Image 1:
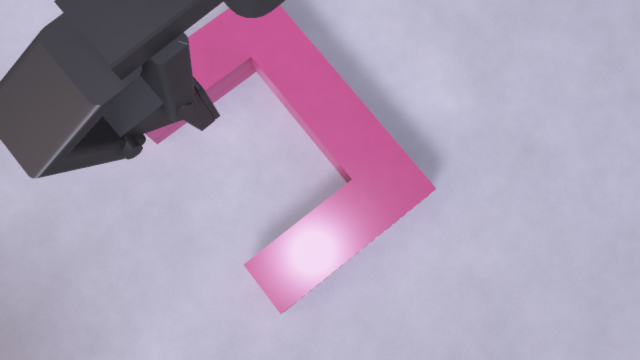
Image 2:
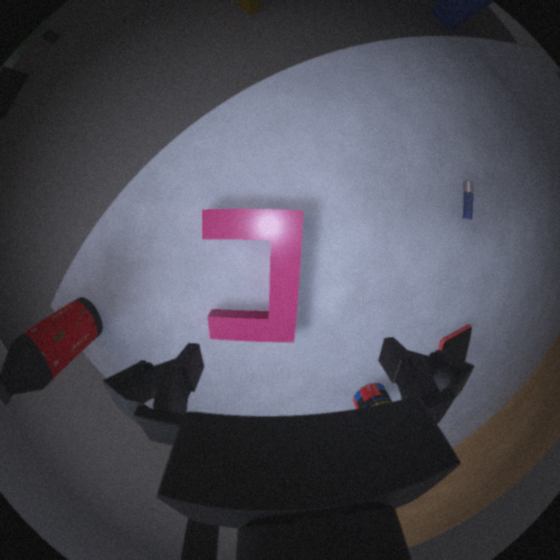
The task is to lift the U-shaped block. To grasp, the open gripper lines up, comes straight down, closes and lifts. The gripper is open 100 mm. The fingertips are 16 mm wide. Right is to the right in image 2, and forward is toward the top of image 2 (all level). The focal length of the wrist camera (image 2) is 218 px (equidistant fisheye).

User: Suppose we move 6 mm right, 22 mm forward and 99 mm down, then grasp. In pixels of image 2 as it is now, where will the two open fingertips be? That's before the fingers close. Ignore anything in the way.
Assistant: (237, 269) and (345, 268)

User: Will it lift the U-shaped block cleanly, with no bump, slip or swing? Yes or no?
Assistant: No
